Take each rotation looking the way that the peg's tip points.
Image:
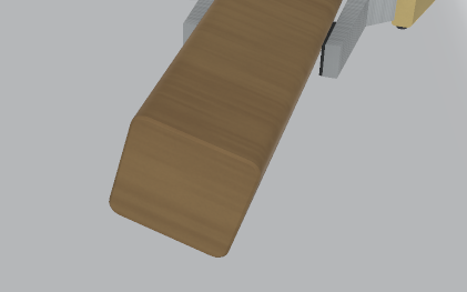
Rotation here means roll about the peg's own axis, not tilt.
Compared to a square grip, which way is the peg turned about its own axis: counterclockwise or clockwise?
counterclockwise
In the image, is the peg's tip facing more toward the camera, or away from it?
toward
